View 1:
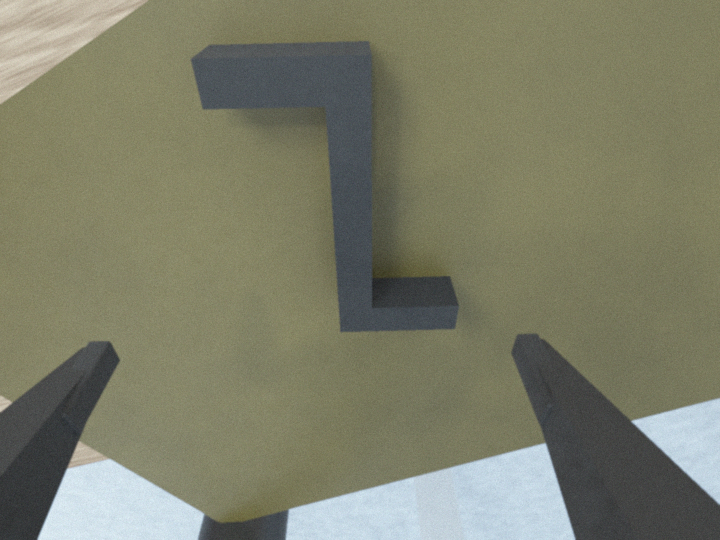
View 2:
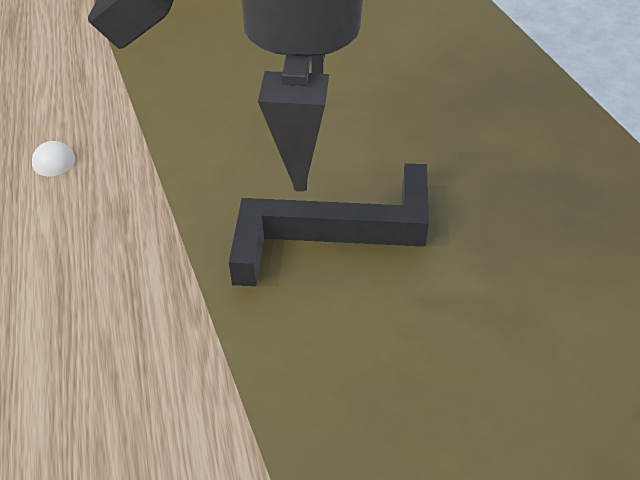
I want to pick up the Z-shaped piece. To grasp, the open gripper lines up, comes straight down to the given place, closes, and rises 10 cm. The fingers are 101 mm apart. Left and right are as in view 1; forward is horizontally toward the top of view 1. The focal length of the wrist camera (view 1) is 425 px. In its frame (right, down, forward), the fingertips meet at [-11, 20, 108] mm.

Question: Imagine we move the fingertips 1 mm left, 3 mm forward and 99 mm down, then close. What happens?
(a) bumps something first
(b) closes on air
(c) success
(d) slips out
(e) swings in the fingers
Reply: c
